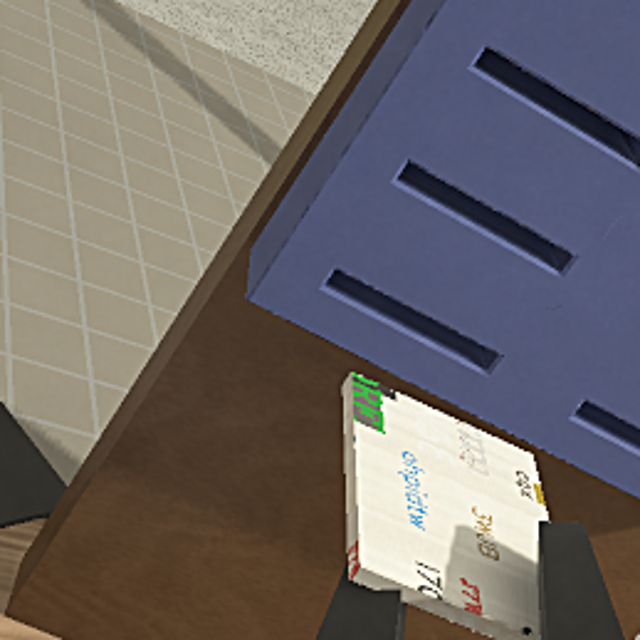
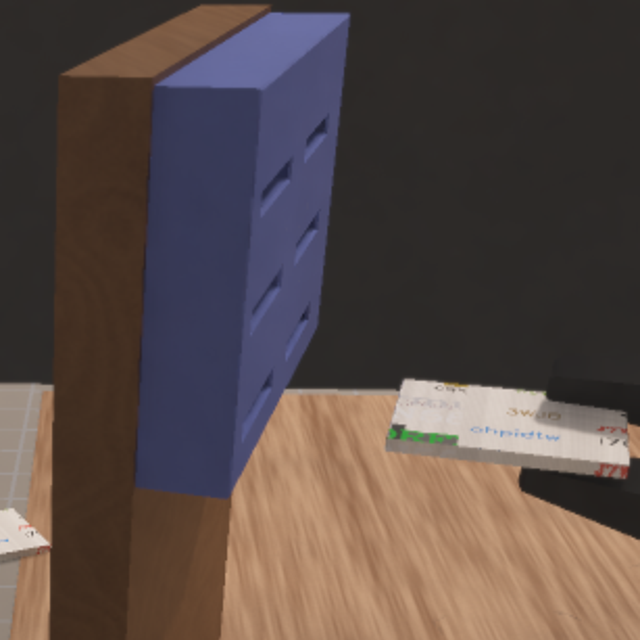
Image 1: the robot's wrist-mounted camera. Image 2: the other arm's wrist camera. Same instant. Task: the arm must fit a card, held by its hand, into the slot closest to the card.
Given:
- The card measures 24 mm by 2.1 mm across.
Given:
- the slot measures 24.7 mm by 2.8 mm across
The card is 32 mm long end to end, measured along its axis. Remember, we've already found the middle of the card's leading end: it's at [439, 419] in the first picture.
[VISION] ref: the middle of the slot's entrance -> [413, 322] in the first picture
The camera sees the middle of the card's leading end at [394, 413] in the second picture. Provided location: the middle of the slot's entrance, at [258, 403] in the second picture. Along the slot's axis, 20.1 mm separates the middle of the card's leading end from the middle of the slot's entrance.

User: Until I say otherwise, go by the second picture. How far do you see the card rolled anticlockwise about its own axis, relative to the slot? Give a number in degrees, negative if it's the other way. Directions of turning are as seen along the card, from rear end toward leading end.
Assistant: 2.1
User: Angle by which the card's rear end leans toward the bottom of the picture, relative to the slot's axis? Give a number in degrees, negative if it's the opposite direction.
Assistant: 0.0
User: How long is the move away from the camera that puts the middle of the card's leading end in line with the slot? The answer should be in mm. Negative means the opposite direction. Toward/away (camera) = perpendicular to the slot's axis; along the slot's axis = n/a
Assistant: -2
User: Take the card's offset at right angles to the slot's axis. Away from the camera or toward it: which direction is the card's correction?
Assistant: Toward the camera.
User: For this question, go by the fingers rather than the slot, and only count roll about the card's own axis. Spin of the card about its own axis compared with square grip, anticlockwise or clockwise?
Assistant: Clockwise
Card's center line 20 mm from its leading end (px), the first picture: [456, 534]
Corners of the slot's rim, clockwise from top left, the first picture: [335, 270], [499, 356], [487, 372], [323, 287]
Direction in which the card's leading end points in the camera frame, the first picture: [-0.08, -0.43, 0.90]
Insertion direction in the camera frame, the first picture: [-0.08, -0.43, 0.90]
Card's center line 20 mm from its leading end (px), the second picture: [536, 428]
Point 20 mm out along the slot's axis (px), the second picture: [391, 417]
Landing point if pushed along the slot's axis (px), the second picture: [260, 399]
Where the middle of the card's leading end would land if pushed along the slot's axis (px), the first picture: [426, 329]
